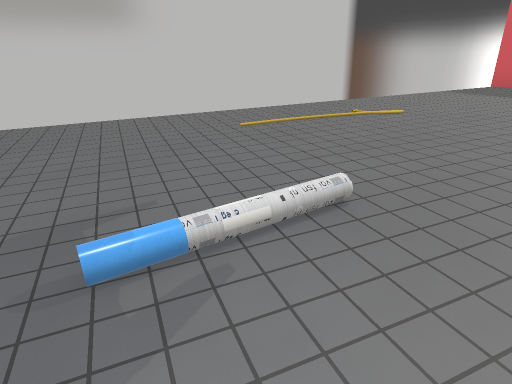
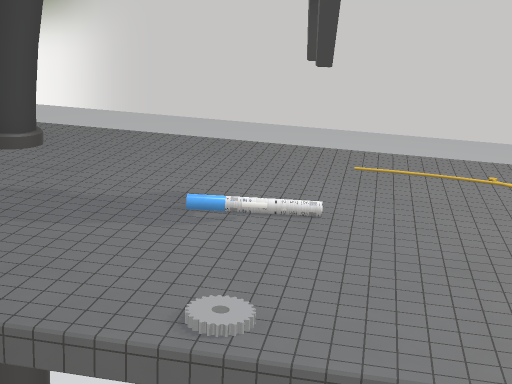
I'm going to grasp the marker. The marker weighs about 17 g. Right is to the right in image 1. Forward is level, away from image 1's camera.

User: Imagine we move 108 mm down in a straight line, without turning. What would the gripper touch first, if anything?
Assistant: Nothing
